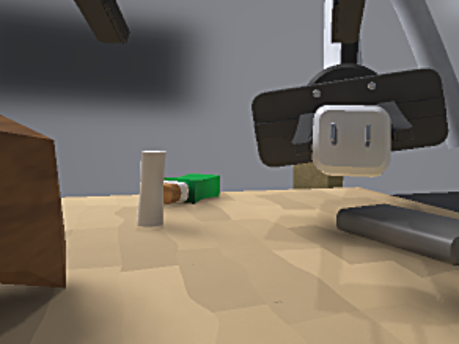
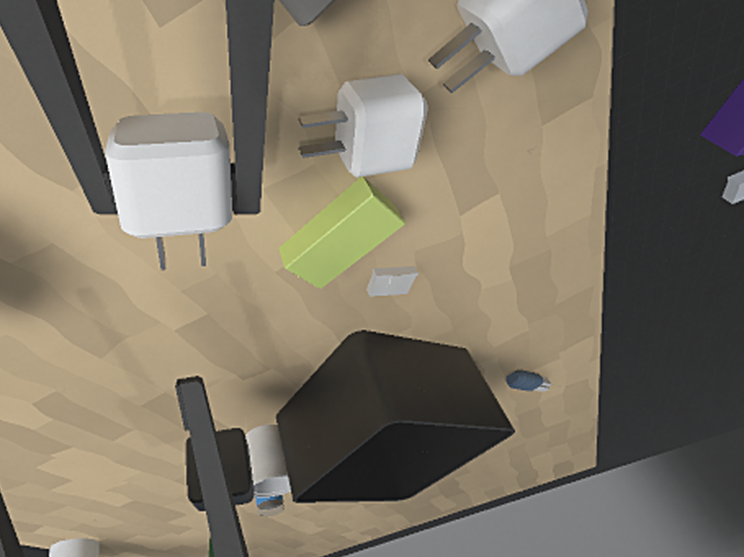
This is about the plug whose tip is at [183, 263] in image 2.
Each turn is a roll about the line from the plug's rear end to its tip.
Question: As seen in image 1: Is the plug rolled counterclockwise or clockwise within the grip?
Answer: clockwise

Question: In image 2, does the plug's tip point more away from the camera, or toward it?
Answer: away
